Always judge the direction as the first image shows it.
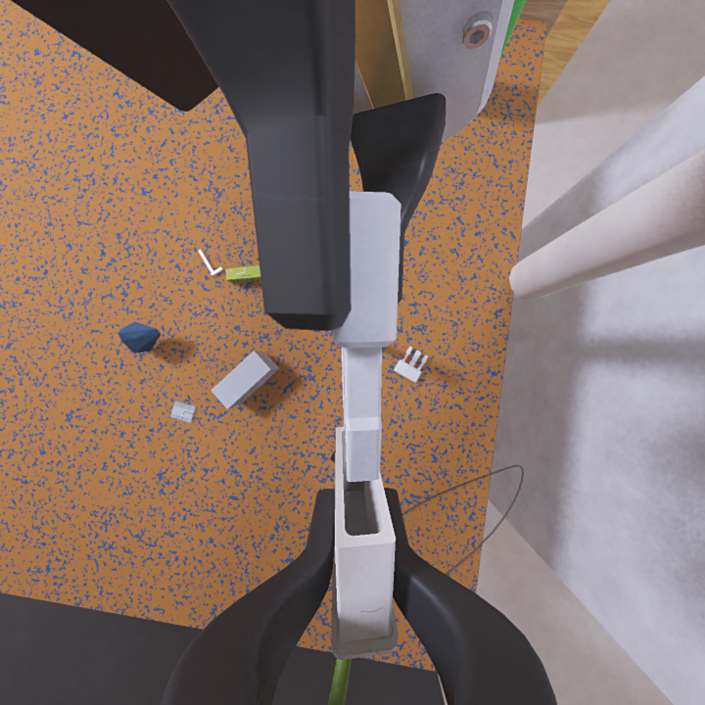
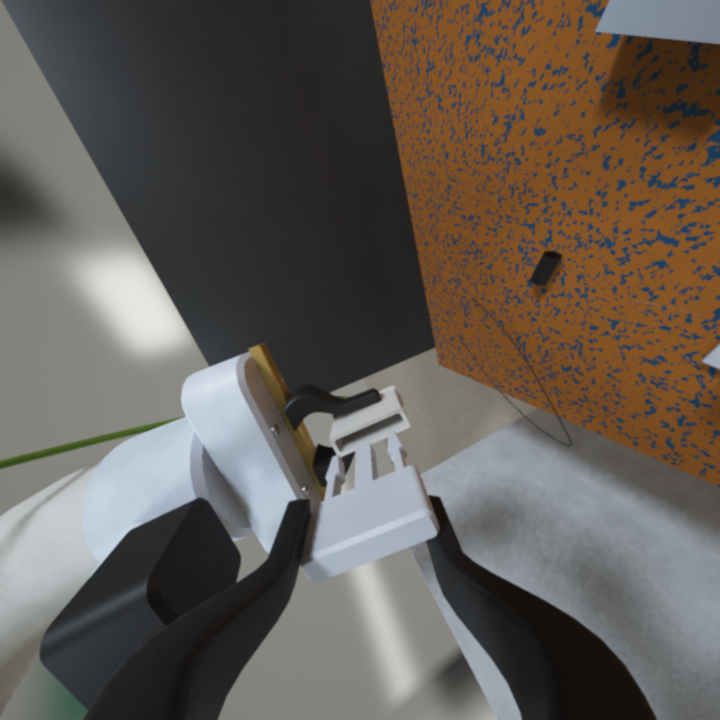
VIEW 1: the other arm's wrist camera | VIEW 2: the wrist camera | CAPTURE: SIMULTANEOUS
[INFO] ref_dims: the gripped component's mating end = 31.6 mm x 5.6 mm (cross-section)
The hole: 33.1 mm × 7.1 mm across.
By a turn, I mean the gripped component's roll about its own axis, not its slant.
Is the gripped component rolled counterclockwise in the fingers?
Yes
